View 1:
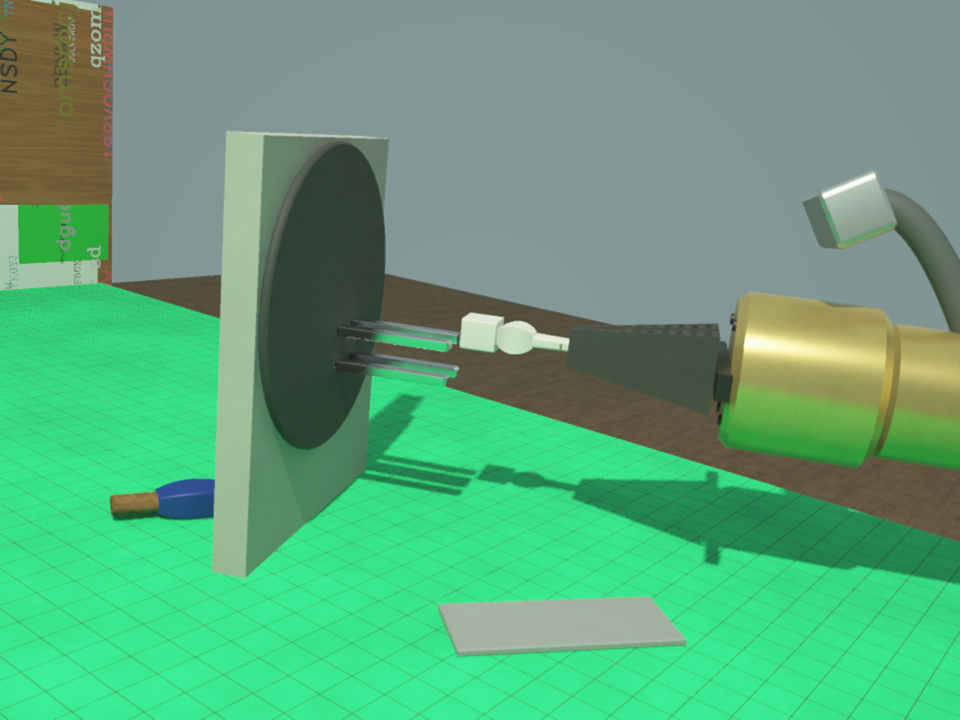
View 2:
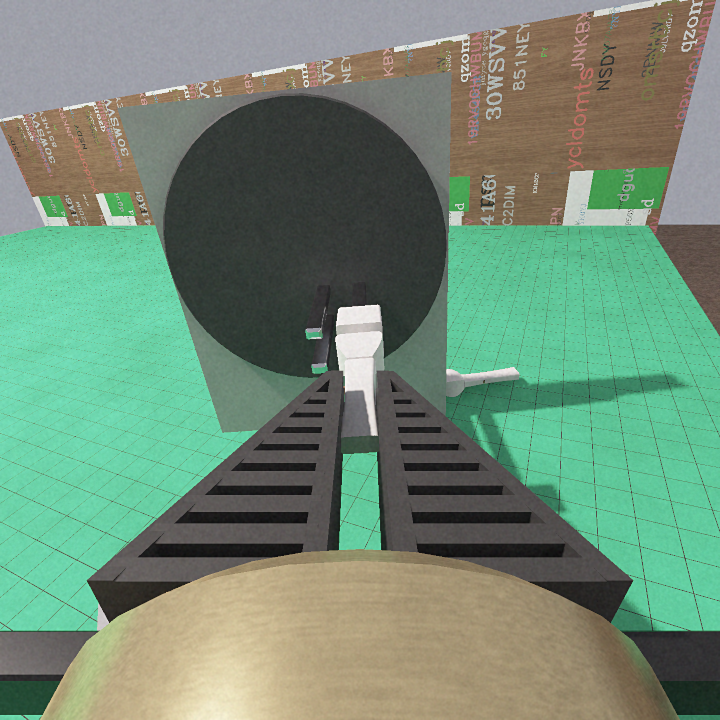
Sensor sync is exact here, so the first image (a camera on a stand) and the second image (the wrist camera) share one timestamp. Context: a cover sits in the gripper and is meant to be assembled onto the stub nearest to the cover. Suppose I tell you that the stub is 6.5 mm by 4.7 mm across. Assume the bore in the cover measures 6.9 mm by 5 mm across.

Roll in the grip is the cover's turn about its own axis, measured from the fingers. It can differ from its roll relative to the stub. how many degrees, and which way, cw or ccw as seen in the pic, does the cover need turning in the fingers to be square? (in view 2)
5° cw
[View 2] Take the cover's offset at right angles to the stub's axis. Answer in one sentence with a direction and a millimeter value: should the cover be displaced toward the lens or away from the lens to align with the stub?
It should be displaced 4.2 mm away from the lens.
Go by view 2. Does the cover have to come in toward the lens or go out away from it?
out
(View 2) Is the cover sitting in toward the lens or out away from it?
in
